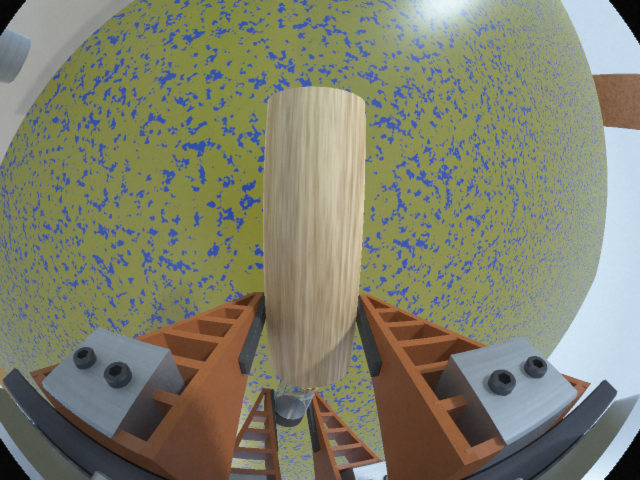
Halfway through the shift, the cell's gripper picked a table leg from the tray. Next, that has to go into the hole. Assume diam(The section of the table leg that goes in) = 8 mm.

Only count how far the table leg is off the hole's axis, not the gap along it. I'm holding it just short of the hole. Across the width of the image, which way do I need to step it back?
To the left.
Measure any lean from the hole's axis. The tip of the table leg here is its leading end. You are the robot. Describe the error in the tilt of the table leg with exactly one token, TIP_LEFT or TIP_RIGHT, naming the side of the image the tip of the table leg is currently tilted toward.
TIP_RIGHT
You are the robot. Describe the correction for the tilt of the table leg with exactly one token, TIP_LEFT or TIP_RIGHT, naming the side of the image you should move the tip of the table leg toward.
TIP_LEFT
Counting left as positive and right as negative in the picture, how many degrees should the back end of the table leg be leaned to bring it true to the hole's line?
-13°
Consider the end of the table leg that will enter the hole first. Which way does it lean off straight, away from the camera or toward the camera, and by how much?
Away from the camera, 7°
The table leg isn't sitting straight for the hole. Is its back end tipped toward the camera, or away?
Toward
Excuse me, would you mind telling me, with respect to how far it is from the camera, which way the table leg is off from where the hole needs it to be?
Too near the camera
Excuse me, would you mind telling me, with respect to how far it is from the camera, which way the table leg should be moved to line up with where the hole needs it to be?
Farther from the camera
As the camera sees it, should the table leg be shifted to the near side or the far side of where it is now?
the far side
